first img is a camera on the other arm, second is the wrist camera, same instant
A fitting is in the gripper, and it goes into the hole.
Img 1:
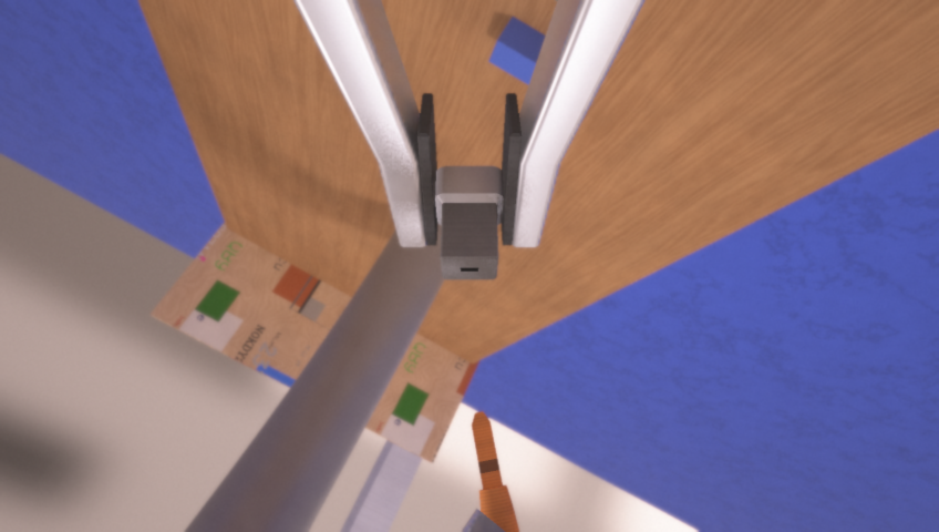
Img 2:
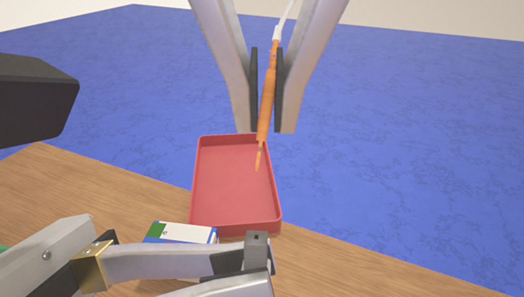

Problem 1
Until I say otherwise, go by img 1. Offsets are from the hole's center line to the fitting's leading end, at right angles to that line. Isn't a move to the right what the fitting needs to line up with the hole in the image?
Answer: No
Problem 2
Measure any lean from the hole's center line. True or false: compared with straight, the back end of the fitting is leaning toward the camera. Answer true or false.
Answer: false
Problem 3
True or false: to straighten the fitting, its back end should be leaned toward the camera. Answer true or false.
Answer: true
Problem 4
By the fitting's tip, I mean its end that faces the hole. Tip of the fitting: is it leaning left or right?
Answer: Left.
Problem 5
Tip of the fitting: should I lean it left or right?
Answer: Right.
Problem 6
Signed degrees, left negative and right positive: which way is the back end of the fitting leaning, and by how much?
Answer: +11°
